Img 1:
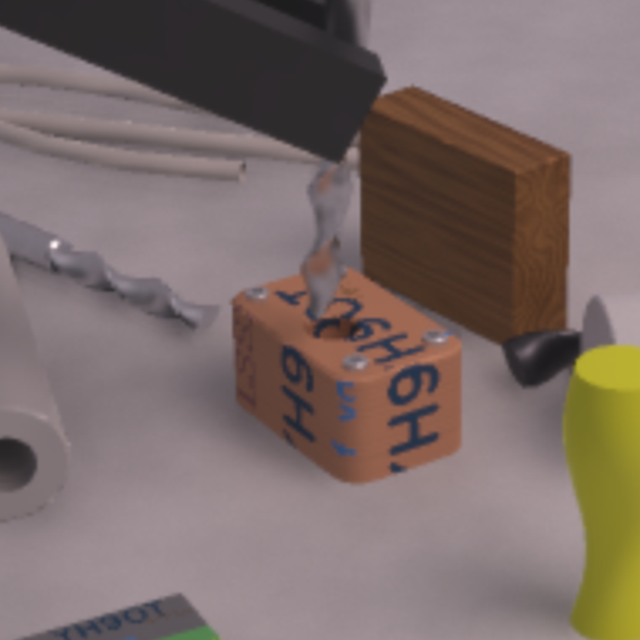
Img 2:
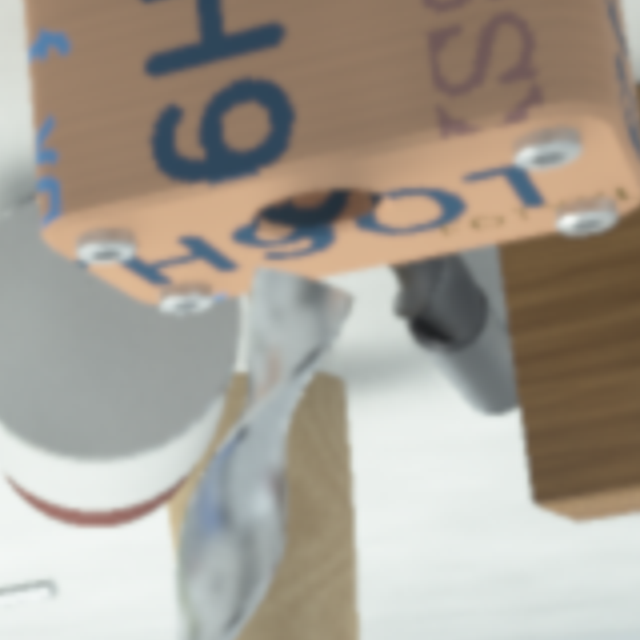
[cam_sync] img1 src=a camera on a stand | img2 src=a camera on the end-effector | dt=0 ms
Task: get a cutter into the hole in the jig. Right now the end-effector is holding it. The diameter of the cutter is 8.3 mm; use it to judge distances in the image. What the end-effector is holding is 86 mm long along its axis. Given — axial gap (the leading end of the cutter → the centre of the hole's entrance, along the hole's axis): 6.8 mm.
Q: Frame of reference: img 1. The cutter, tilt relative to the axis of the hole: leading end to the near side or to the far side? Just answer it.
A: far side

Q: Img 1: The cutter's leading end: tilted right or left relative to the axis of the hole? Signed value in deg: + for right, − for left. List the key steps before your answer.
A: Leading end at (317, 302)
50 mm back along its center line: (337, 115)
If it were straight, that would be at (309, 63)
The difference has a component of 25.8 px right
At about 5.45 px/mm, that's 25.8 / 5.45 = 4.7 mm
Its back end leans asin(4.7 / 50) = 5° that way, so its leading end points left
=> -5

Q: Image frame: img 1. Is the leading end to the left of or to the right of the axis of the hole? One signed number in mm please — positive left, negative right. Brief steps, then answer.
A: Leading end at (317, 302), hole at (332, 326)
Gap along the axis ≈ 6.8 mm
Pushed straight in, it lands at (318, 333)
Its miss has a component of 14.7 px left
Scale that way ≈ 5.05 px/mm
Offset = 14.7 / 5.05 = 2.9 mm
=> 2.9

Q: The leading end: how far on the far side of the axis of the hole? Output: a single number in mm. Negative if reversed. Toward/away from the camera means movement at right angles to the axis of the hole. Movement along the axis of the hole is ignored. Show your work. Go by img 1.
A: Img 1: leading end at (317, 302), hole at (332, 326)
Img 2: leading end at (304, 282), hole at (320, 213)
Let g be the gap along the axis, d the offset away from img 1's camera, and s the offset to the right in img 1
s ≈ -2.9 mm
In img 1 it looks 4.8 mm out along the axis: 0.89 g + 0.45 d = 4.8
In img 2 it looks -1.9 mm across the axis (right is positive): 0.96 d - 0.29 s = -1.9
Solving: g = 6.8 mm, d = -2.9 mm
=> -2.9
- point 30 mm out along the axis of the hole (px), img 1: (328, 188)
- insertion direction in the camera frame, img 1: [-0.01, 0.86, 0.51]
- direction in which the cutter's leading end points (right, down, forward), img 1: [-0.14, 0.62, 0.77]
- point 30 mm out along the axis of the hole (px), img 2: (361, 572)
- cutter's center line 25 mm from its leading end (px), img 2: (219, 580)
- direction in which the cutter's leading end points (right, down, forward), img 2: [0.28, -0.95, 0.15]
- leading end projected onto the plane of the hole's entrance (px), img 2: (295, 202)
